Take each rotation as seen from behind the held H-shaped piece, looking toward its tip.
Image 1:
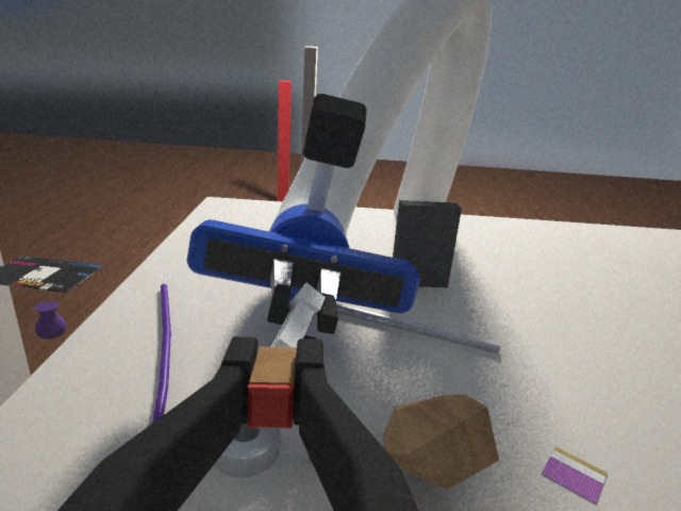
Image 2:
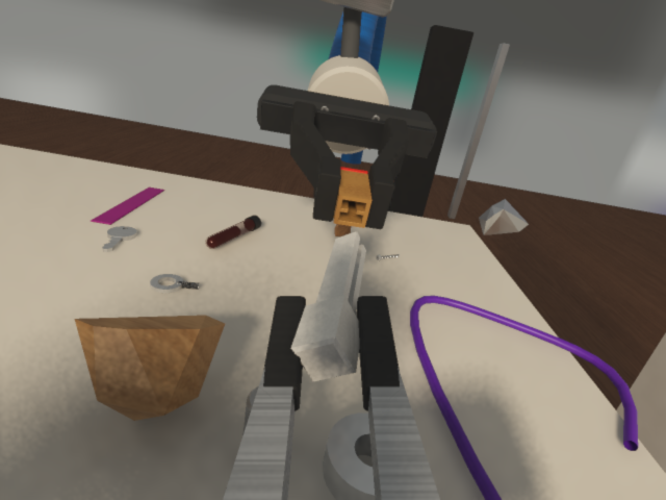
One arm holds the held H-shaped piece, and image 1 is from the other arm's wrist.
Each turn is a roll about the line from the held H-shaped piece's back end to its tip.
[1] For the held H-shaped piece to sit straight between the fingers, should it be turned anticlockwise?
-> No
